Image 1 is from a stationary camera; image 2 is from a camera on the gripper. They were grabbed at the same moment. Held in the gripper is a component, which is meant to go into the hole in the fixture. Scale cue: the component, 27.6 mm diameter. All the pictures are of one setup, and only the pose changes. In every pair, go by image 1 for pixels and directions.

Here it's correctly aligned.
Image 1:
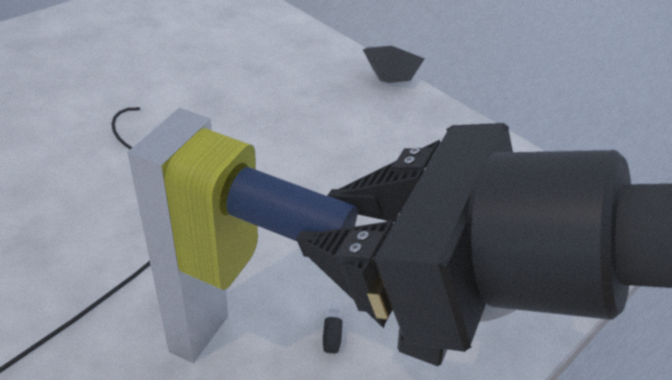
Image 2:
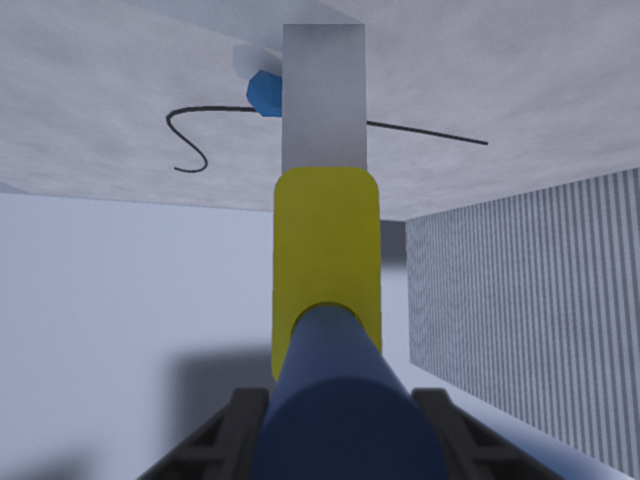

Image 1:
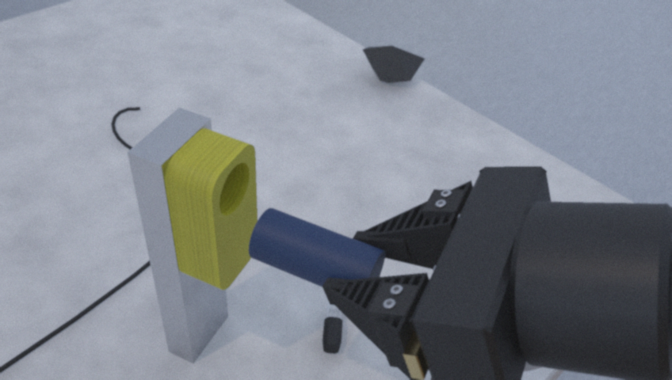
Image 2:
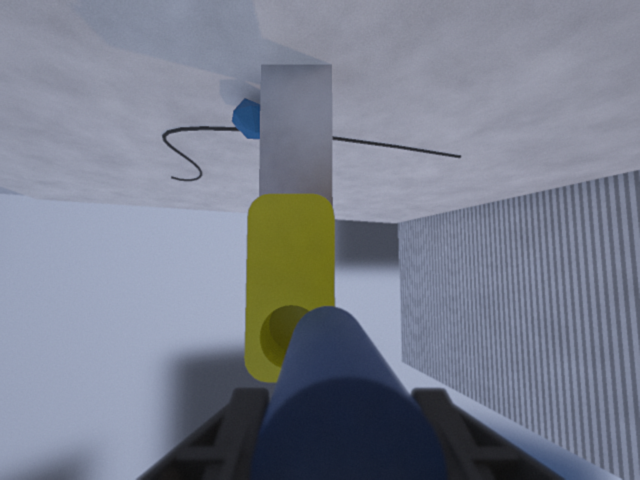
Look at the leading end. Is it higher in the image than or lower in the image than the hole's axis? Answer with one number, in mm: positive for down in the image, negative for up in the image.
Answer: 16.0

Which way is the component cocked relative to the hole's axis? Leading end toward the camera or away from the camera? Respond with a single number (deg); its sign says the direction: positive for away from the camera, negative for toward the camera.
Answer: 0.0

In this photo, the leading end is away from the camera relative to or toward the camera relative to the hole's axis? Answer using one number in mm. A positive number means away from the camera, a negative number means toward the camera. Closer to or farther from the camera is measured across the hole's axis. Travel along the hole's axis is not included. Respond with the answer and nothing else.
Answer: -6.9
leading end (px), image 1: (262, 233)
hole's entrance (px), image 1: (234, 189)
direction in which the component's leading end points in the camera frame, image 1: [-0.90, -0.33, 0.27]
